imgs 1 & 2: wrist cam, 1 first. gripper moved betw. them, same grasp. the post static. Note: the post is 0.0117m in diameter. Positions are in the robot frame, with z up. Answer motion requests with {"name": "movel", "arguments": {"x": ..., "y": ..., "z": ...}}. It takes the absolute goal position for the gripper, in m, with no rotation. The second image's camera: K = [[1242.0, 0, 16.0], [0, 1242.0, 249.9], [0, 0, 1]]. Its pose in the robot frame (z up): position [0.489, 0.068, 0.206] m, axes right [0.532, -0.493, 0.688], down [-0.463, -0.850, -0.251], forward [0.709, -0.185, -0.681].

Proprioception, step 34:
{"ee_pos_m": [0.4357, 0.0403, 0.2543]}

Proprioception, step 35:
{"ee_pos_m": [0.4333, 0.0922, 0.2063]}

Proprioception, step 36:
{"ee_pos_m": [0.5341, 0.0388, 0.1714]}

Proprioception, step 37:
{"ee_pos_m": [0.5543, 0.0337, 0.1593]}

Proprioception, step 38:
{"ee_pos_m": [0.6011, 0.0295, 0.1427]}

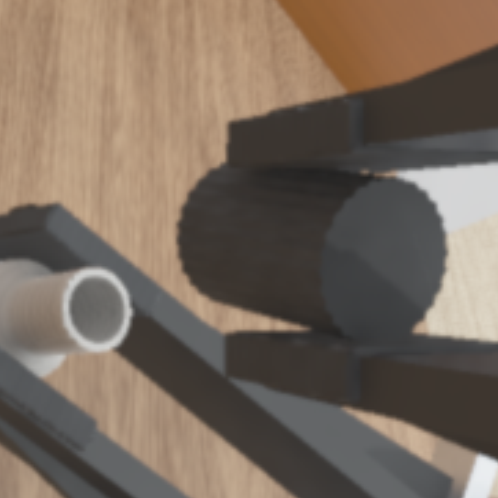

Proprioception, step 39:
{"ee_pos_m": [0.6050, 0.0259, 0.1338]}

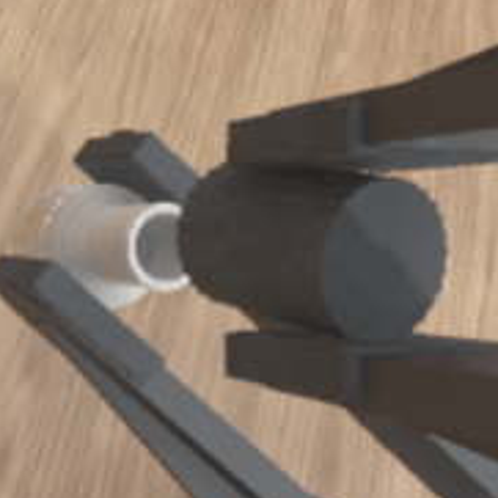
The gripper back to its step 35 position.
{"name": "movel", "arguments": {"x": 0.4333, "y": 0.0922, "z": 0.2063}}
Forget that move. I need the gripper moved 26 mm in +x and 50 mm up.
{"name": "movel", "arguments": {"x": 0.6310, "y": 0.0259, "z": 0.1838}}
